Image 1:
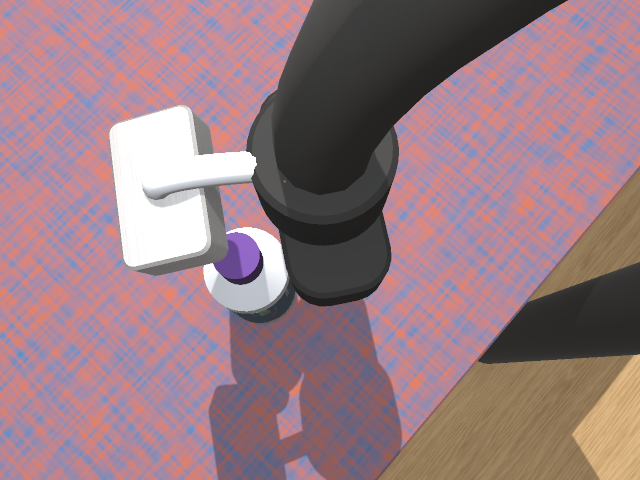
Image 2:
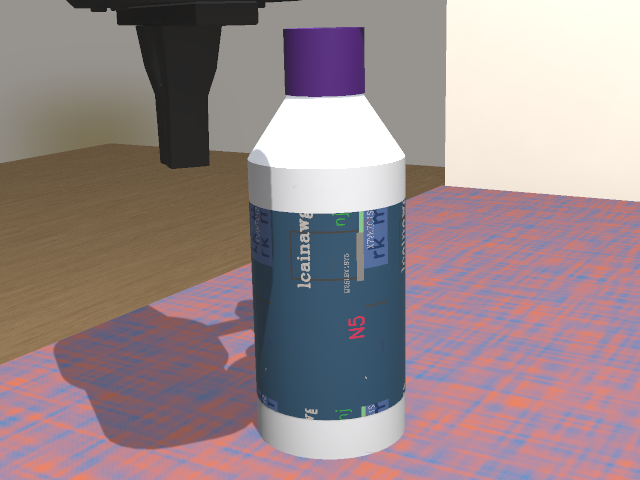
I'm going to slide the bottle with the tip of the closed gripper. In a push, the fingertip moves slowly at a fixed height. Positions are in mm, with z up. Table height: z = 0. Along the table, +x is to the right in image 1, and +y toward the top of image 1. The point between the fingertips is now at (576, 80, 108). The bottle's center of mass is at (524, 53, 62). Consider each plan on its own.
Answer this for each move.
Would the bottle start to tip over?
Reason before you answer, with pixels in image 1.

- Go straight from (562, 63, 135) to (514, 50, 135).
Center of mass: (253, 278)
Path: (301, 242) to (221, 264)
The push is 135 mm up, and the edge of the base is 28 mm past the center of mass.
Tipping takes table friction over about 0.2, and most tables have more.
Answer: Yes.

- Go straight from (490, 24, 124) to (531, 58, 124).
Center of mass: (253, 278)
Path: (184, 309) to (251, 254)
The push is 124 mm up, and the edge of the base is 28 mm past the center of mass.
Tipping takes table friction over about 0.2, and most tables have more.
Answer: Yes.
